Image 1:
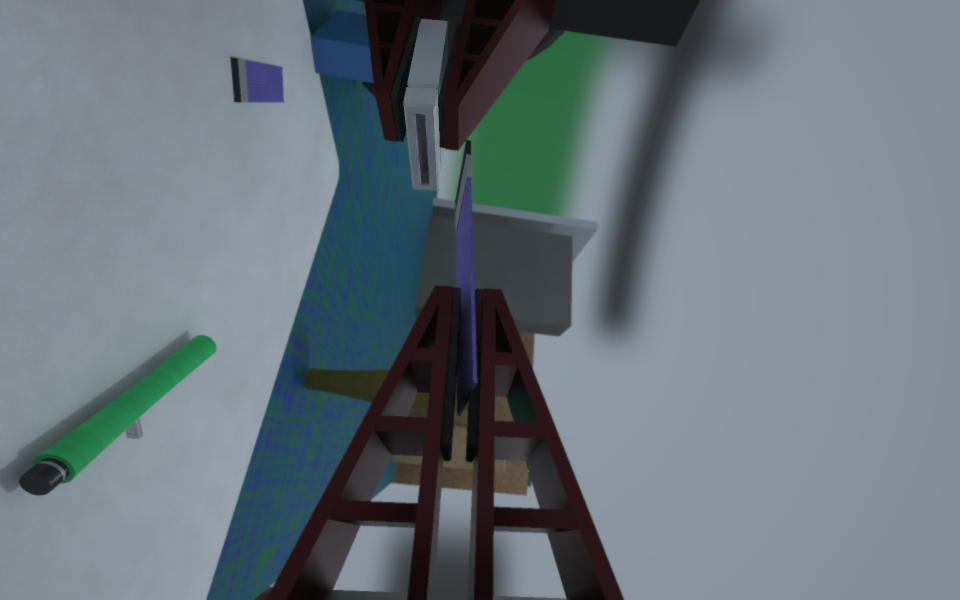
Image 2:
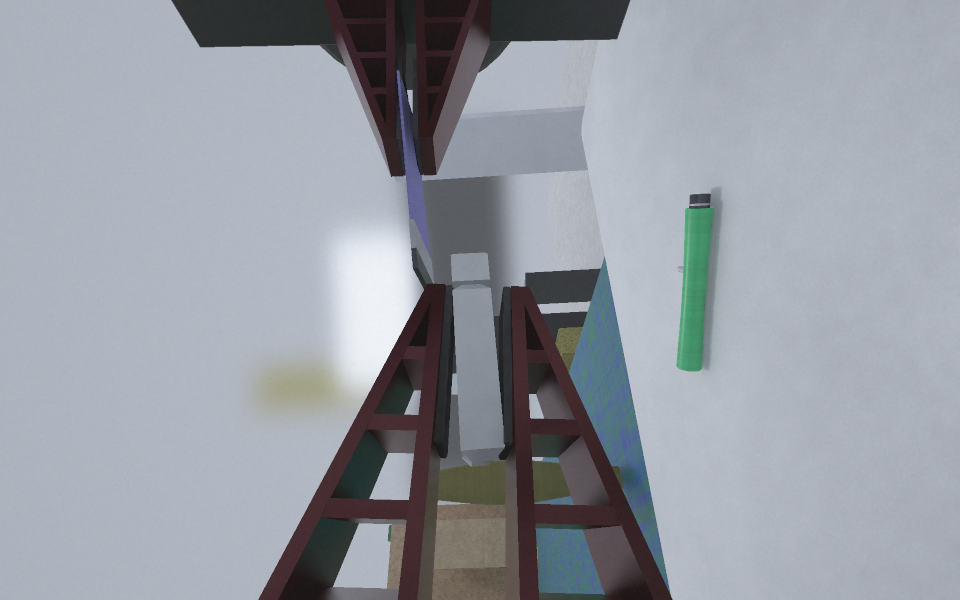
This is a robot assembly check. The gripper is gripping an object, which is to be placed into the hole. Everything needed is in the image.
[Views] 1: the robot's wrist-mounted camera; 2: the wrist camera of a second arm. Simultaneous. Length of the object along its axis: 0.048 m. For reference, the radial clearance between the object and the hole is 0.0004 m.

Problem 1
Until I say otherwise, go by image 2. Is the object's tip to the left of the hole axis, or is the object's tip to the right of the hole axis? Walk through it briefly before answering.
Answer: Tip at [425, 287], hole at [468, 281]
Gap along the axis ≈ 1.0 mm
Pushed straight in, it lands at [425, 292]
Its miss has a component of 43.5 px to the left
Scale that way ≈ 5.45 px/mm
Offset = 43.5 / 5.45 = 8.0 mm
=> left

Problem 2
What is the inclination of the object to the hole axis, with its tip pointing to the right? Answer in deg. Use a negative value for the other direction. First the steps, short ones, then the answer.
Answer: Tip at [425, 287]
30 mm back along its center line: [413, 162]
If it were straight, that would be at [422, 162]
The difference has a component of 9.4 px to the left
At about 4.65 px/mm, that's 9.4 / 4.65 = 2.0 mm
Its back end leans asin(2.0 / 30) = 4° that way, so its tip points to the right
=> 4

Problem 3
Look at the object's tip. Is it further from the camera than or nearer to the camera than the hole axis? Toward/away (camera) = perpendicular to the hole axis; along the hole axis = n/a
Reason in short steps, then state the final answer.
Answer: Image 2: tip at [425, 287], hole at [468, 281]
Image 1: tip at [462, 172], hole at [422, 152]
Let g be the gap along the axis, d the offset away from image 2's camera, and s the offset to the right in image 2
s ≈ -8.0 mm
In image 2 it looks -0.6 mm out along the axis: 0.9 g - 0.44 d - 0.03 s = -0.6
In image 1 it looks 2.2 mm out along the axis: 0.66 g + 0.74 d + 0.15 s = 2.2
Solving: g = 0.9 mm, d = 3.8 mm
=> further

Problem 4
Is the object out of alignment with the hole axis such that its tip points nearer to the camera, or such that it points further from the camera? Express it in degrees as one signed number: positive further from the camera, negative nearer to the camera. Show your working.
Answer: Tip at [425, 287]
30 mm back along its center line: [413, 162]
If it were straight, that would be at [422, 162]
The difference has a component of 0.4 px nearer to the camera
At about 3.26 px/mm, that's 0.4 / 3.26 = 0.1 mm
Its back end leans asin(0.1 / 30) = 0° that way
=> 0

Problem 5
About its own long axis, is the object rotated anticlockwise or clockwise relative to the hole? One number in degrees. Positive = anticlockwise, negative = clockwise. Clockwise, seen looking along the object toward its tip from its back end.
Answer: -7

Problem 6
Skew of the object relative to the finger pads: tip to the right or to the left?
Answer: right

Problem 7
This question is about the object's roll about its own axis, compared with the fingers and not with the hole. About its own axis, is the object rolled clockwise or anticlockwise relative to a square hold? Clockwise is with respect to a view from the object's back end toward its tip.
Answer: clockwise
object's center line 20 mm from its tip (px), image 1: [463, 249]
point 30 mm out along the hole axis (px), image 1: [403, 277]
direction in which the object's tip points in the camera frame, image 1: [-0.03, -0.86, 0.51]
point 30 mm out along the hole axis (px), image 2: [460, 152]
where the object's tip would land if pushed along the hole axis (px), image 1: [462, 169]

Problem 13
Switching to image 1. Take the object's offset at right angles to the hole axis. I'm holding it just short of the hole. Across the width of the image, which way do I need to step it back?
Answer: To the left.

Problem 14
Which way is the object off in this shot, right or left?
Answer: It's off to the right.

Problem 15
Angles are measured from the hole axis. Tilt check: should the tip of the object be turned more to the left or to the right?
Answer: right

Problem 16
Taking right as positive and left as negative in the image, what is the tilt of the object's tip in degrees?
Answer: -4°
